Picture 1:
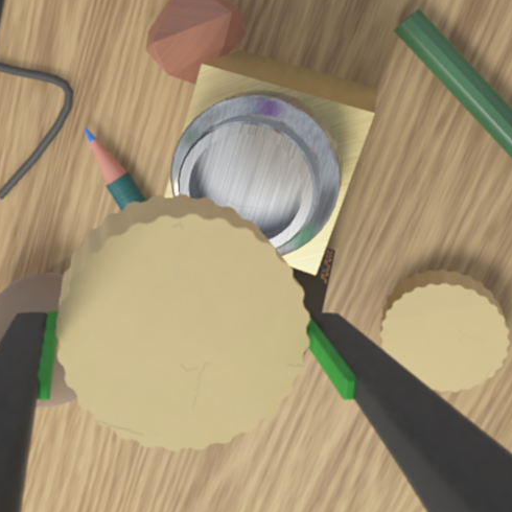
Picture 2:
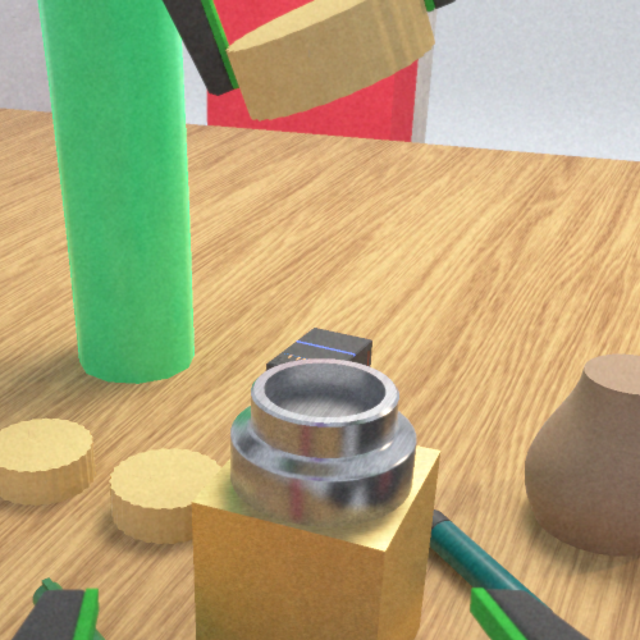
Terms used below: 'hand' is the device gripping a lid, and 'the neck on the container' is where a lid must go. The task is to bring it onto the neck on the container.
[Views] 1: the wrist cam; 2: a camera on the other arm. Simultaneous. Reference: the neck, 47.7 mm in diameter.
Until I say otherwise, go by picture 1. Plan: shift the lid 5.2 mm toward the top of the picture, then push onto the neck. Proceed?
Not yet. Swing the lid's rear end 21° left and 2° toward the bottom of the picture, pivoting on its leading end. Then make that move, and push it straight on.
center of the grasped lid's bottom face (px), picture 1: (173, 304)
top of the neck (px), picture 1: (244, 190)
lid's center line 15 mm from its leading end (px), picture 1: (180, 330)
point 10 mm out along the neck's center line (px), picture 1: (238, 197)
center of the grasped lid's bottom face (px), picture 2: (340, 79)
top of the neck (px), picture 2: (324, 388)
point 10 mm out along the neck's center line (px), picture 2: (325, 360)
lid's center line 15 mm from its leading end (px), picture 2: (322, 24)
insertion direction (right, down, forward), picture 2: [0.03, 0.86, 0.51]
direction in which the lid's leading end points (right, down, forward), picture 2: [0.39, 0.81, 0.44]
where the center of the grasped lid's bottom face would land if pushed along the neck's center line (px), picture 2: (325, 381)
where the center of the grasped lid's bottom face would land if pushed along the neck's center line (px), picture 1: (243, 204)

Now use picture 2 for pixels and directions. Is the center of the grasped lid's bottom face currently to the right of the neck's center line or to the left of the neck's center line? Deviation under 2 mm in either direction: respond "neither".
neither
